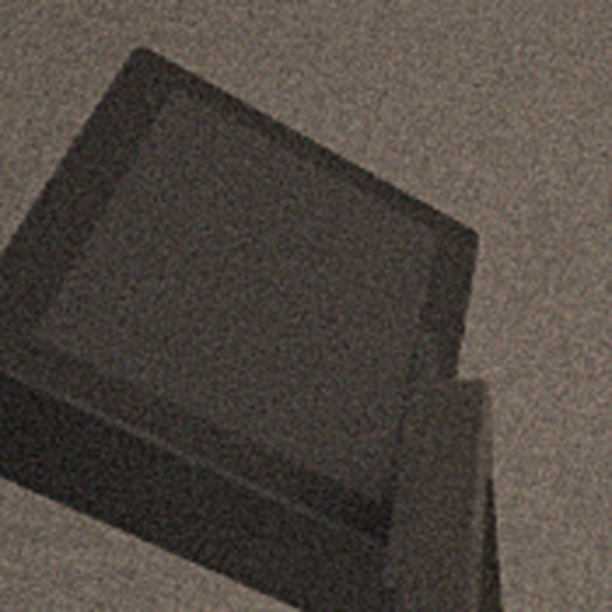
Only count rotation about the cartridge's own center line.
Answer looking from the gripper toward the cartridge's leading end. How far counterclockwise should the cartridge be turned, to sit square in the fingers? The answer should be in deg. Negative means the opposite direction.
+32
